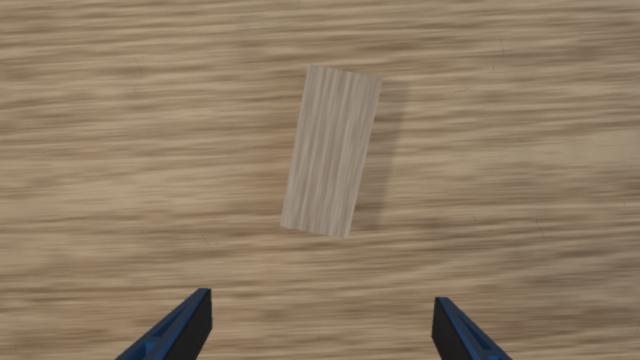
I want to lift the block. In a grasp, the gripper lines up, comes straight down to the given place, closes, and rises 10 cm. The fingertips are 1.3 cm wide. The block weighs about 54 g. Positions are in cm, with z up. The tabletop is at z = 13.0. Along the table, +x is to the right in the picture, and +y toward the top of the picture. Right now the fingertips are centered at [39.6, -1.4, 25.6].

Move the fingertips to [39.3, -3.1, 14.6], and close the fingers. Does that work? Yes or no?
No

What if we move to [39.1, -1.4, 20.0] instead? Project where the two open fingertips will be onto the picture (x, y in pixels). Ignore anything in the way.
[237, 241] and [385, 246]
